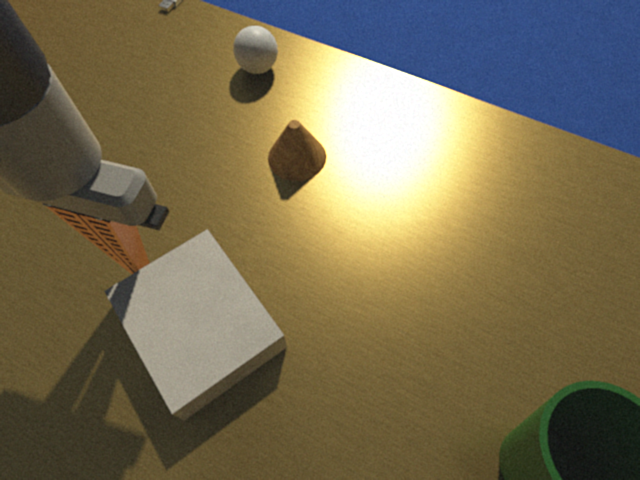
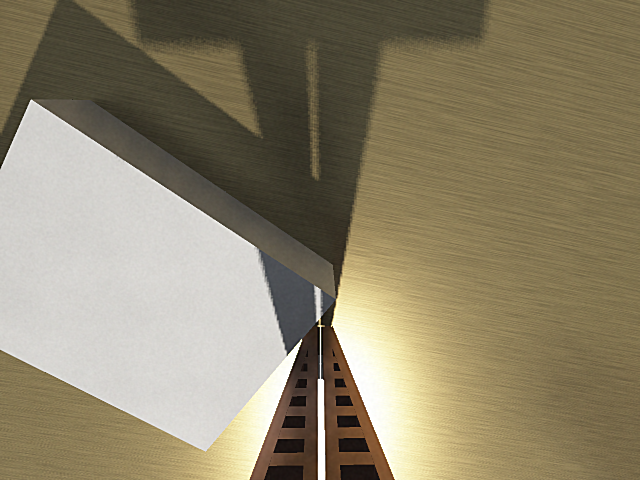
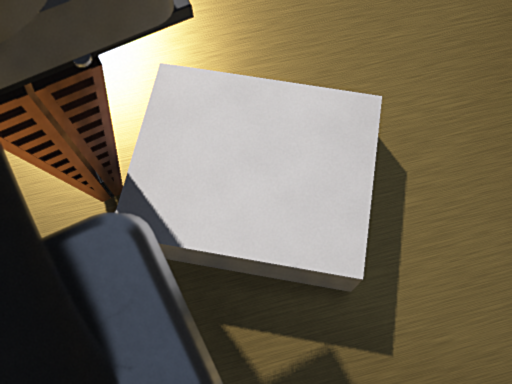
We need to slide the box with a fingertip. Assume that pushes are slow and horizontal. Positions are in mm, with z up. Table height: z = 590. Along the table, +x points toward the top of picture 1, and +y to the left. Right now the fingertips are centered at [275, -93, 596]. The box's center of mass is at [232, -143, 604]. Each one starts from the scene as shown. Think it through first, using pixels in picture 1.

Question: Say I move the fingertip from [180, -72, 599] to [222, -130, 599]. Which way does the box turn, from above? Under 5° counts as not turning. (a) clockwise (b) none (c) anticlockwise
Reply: Center of mass: [196, 319]
Path: [82, 397] to [178, 334]
The line of the push goes through the center of mass.
That leaves almost no lever to turn it.
Answer: b

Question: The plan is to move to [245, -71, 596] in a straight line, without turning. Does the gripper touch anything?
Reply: Path of the gripper's tip: [140, 268] to [102, 306]
Height above the table: 6 mm to 6 mm
After 10 mm, a finger hits the box at [126, 278].
Answer: Yes

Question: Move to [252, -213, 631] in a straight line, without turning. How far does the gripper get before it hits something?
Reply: Path of the gripper's tip: [140, 268] to [294, 275]
Height above the table: 6 mm to 41 mm
After 4 mm, a finger hits the box at [142, 268].
Answer: About 4 mm

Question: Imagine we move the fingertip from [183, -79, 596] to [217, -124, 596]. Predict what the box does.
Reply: Center of mass: [196, 319]
Path: [94, 392] to [170, 342]
Looking along the push, its line passes 1 mm right of the center of mass.
That leaves almost no lever to turn it.
Answer: It slides along with almost no turn.
